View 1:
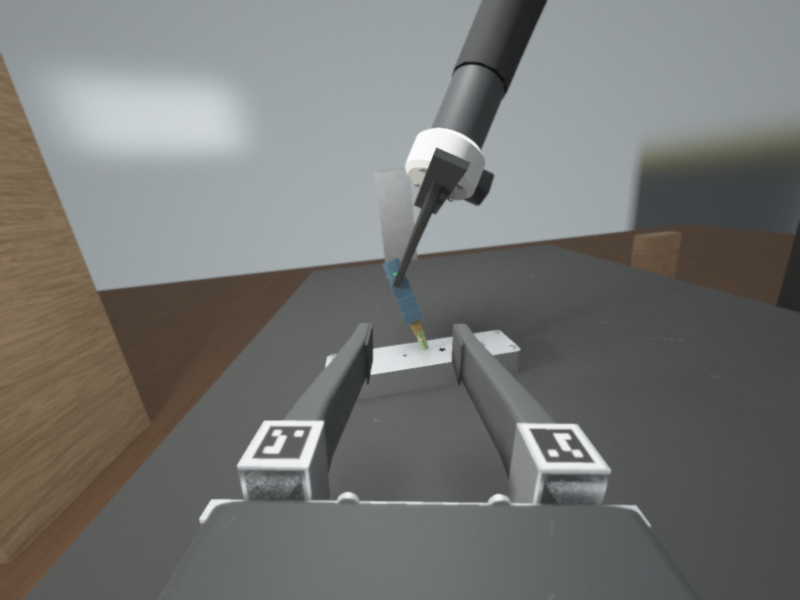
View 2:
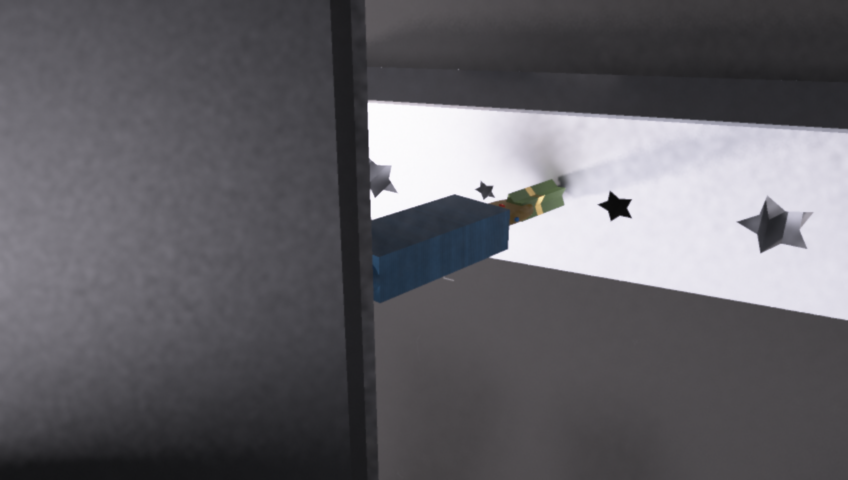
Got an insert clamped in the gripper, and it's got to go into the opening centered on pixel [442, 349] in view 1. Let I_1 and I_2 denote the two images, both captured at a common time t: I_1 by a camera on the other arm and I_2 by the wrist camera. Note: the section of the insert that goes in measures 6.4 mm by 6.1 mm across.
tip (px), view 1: (426, 348)
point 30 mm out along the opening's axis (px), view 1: (439, 315)
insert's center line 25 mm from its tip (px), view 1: (414, 320)
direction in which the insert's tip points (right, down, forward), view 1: [0.38, 0.93, 0.04]
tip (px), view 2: (555, 193)
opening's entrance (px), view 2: (616, 206)
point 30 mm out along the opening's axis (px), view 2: (568, 293)
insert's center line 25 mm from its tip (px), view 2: (480, 221)
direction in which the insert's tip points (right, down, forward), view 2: [0.70, -0.25, 0.66]
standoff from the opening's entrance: 1.6 mm
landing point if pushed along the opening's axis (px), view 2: (557, 190)
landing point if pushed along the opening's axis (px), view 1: (426, 350)
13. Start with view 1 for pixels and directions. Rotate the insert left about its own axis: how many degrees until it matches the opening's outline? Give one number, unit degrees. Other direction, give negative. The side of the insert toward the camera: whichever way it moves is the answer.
0
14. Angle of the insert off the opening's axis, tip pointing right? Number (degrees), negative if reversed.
17
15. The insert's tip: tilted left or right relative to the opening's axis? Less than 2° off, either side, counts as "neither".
right
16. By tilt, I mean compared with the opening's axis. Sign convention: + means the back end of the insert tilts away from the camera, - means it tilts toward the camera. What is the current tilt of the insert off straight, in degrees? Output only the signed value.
+14
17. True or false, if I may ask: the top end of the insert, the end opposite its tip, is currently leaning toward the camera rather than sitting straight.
False
